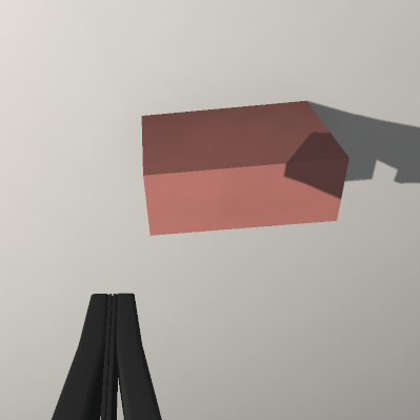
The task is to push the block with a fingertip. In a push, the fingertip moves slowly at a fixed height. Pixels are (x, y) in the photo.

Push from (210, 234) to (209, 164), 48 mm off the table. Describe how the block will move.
It slides, and turns clockwise by about 30° (seen from above).
